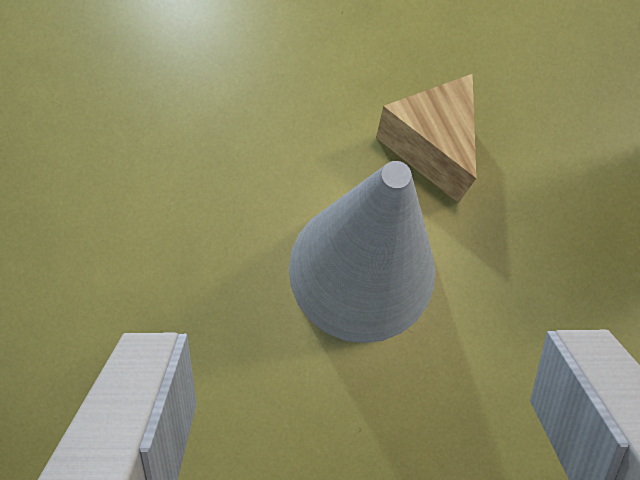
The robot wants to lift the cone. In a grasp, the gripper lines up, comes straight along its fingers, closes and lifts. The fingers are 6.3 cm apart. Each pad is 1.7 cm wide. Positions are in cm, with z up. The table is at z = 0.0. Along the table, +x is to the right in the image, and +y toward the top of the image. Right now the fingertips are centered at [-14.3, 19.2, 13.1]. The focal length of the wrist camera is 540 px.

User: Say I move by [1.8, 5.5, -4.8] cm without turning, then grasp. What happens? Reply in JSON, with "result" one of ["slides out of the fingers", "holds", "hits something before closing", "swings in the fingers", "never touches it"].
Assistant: {"result": "holds"}

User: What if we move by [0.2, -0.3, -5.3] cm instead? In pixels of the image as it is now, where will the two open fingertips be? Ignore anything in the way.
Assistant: [239, 393] and [468, 391]

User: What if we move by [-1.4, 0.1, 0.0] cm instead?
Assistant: [113, 365] and [459, 363]

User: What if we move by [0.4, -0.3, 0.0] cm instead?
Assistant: [213, 387] and [561, 384]

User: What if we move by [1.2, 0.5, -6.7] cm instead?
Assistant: [280, 369] and [487, 367]
